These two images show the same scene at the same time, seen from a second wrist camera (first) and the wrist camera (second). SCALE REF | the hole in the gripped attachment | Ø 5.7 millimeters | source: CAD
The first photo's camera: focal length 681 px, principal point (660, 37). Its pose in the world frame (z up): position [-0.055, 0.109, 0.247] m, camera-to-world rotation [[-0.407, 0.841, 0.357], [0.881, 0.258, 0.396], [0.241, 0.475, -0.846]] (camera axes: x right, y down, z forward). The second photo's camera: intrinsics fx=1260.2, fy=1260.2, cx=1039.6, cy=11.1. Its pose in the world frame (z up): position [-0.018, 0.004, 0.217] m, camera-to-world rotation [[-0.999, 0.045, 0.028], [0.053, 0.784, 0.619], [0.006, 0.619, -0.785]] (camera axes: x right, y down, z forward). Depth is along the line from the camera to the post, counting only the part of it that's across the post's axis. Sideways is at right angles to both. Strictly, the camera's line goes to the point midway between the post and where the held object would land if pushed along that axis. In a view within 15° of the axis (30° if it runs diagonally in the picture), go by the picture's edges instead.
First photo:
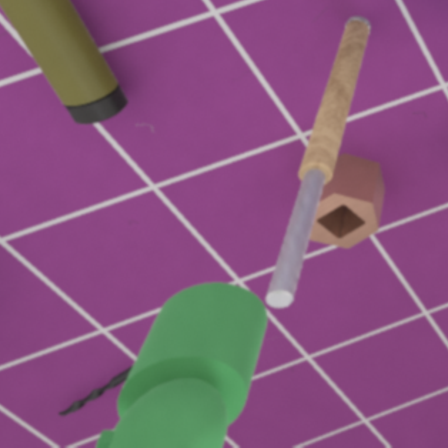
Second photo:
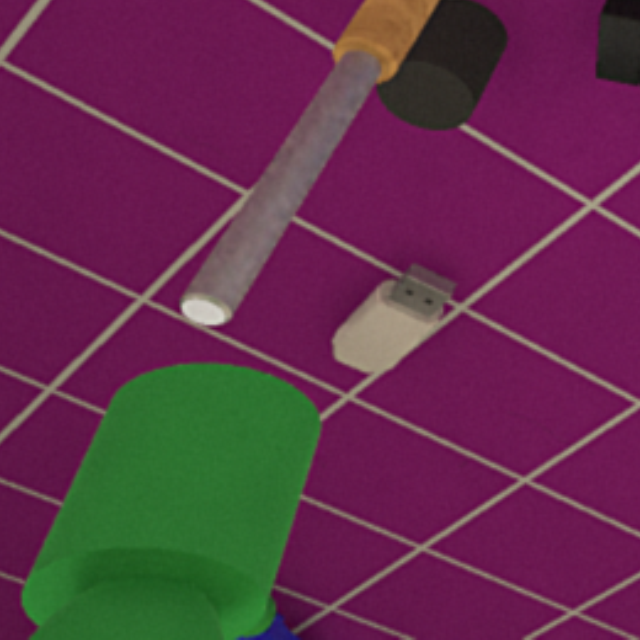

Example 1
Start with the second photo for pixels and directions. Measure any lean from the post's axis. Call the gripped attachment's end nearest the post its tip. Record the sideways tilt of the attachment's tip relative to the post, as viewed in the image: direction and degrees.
Left, 8°

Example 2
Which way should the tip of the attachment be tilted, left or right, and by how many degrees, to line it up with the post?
Right, 8 degrees

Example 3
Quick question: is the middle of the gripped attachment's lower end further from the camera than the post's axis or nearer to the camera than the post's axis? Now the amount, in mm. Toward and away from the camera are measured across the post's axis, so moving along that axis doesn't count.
17.9 mm nearer

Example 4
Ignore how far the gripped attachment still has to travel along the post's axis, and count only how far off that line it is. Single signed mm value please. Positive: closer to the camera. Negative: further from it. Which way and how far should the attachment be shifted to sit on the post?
-17.9

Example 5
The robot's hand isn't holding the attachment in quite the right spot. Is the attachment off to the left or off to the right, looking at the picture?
It's off to the right.

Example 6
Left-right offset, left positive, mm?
-6.3 mm
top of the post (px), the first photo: (278, 300)
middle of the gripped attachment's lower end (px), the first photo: (213, 321)
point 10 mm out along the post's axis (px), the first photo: (267, 340)
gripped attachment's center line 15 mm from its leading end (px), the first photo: (188, 388)
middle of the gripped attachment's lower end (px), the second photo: (218, 418)
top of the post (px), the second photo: (203, 312)
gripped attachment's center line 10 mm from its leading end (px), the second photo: (179, 519)
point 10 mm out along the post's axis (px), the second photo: (153, 390)
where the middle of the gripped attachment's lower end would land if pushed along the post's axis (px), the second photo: (316, 249)
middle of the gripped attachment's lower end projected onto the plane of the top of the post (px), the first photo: (244, 238)
